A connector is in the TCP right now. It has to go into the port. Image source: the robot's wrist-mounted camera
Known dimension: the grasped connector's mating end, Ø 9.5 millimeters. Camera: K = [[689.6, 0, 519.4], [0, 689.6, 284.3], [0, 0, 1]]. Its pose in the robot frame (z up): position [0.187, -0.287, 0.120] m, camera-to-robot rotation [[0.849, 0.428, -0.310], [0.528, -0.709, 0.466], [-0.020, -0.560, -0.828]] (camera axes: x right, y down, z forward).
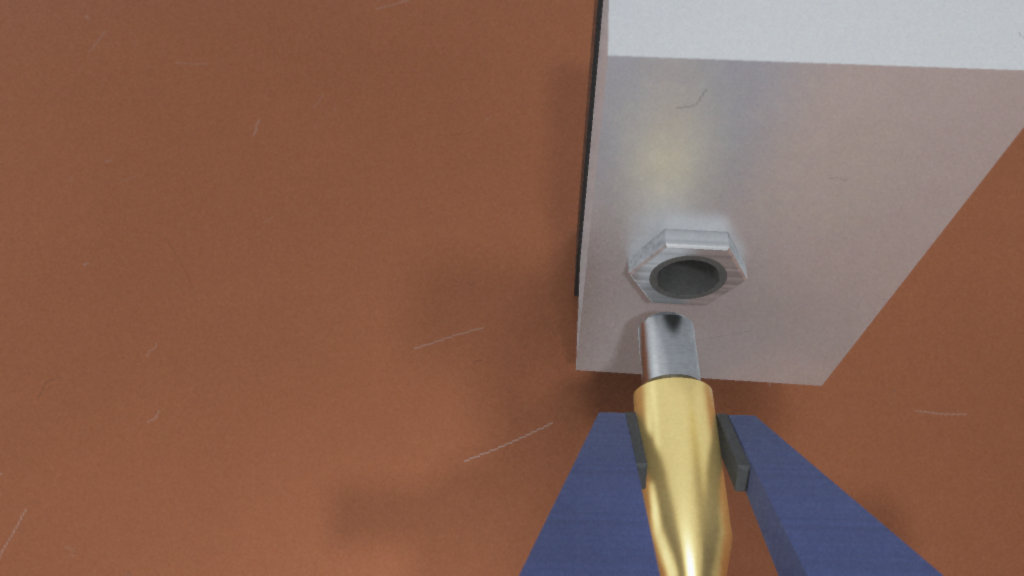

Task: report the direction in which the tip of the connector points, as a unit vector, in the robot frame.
[-0.50, 0.86, 0.00]
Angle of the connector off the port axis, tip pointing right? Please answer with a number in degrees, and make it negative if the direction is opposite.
-3
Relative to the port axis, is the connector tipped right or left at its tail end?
Right
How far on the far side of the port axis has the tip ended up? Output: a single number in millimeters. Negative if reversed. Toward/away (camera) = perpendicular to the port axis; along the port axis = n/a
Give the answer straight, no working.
9.8
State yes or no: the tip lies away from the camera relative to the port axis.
Yes
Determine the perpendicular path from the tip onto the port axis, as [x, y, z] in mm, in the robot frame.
[2.0, 1.0, 10.4]
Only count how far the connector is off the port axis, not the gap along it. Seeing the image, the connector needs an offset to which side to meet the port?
The right
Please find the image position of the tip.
(664, 321)
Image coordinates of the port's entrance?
(687, 278)
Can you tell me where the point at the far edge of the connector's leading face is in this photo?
(665, 331)
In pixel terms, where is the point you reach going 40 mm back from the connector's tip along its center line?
(689, 562)
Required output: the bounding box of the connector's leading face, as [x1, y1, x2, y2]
[645, 311, 684, 331]
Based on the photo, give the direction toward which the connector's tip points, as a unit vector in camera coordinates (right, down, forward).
[0.03, -0.83, 0.56]
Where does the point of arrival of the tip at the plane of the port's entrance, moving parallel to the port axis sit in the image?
(664, 310)
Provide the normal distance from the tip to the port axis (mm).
10.6 mm
